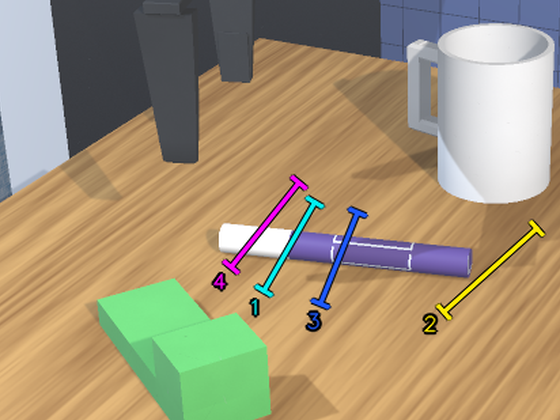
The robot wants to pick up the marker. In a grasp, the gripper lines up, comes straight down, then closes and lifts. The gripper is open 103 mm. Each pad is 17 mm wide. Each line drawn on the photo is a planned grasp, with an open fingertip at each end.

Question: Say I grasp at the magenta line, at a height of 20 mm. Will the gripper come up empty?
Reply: Yes.
